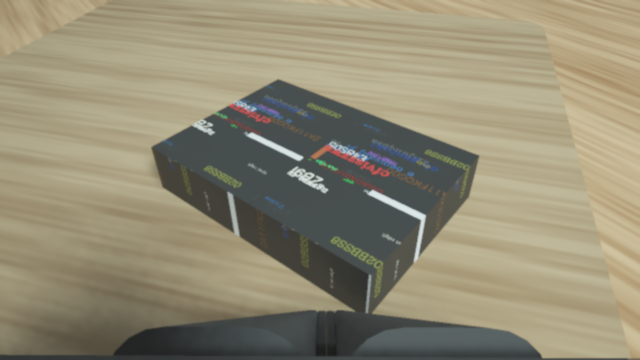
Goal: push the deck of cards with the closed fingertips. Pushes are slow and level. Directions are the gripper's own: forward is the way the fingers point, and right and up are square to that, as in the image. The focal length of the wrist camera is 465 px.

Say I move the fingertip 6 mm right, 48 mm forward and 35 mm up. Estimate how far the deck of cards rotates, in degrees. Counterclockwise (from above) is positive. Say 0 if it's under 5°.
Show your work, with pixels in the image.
The push goes from (326, 340) to (343, 191).
In the image, it goes mostly up.
The center of mass is at (312, 172). Projected to the push's height, it's at (313, 176).
The push's line passes right of the center of mass.
Pushing up, right of the center of mass, turns it counterclockwise.
Answer: 28
